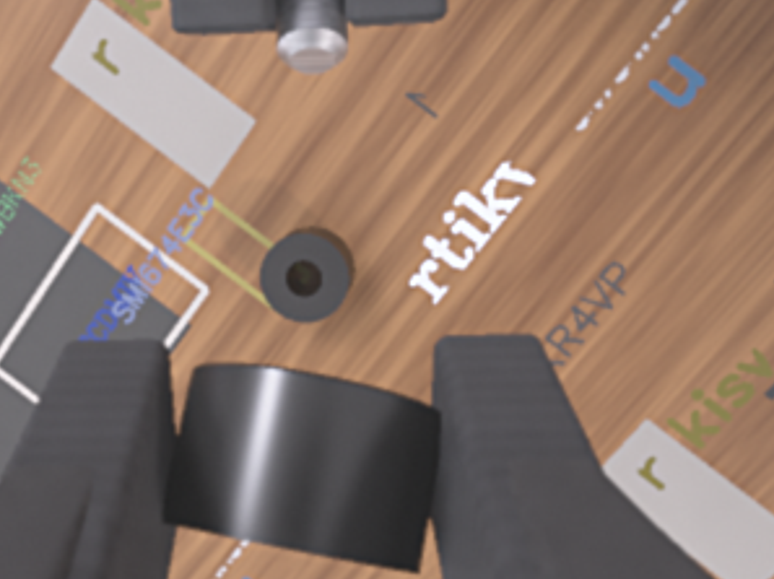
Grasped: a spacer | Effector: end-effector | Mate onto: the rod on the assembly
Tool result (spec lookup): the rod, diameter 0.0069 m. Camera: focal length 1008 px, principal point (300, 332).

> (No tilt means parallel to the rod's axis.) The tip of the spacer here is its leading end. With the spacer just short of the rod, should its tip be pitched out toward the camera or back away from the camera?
Back away from the camera
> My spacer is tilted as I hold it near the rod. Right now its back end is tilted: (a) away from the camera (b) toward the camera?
a
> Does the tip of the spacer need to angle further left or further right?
Further left
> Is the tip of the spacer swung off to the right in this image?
Yes.
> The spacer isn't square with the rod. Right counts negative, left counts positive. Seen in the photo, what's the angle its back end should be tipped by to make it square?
-12°
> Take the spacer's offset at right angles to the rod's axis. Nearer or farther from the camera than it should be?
nearer
